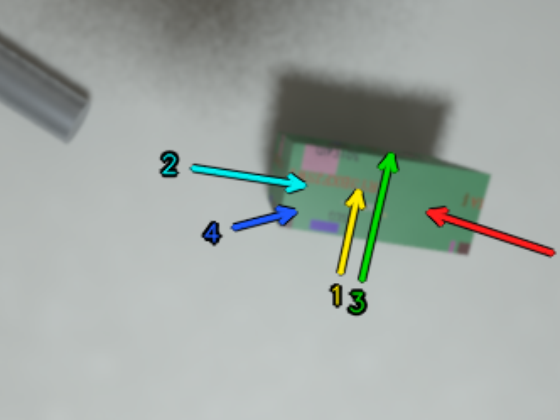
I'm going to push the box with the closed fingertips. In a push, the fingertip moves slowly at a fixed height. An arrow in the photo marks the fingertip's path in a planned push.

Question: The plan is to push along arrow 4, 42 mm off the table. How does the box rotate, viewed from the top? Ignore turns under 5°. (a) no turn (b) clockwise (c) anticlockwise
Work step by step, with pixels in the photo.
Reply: The push goes from (234, 227) to (293, 212).
In the photo, it goes mostly right.
The center of mass is at (364, 187). Projected to the push's height, it's at (367, 190).
The push's line passes through the center of mass.
Pushing right, through the center of mass, slides it with almost no turn.
Answer: a
